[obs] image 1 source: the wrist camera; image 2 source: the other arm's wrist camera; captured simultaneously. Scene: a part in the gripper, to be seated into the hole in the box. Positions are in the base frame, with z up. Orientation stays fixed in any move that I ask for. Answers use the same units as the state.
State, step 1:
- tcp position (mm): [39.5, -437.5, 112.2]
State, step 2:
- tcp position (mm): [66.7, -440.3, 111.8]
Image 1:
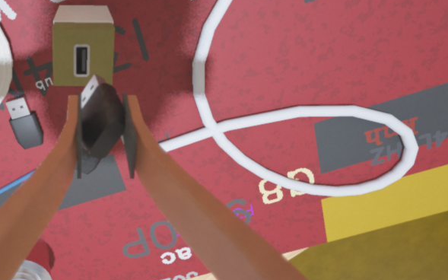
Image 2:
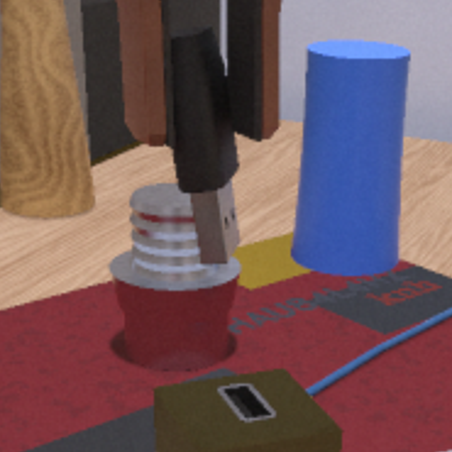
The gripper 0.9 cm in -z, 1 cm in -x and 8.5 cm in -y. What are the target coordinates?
[56.7, -525.3, 102.8]

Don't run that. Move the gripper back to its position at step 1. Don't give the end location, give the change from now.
[-27.2, 2.8, 0.4]
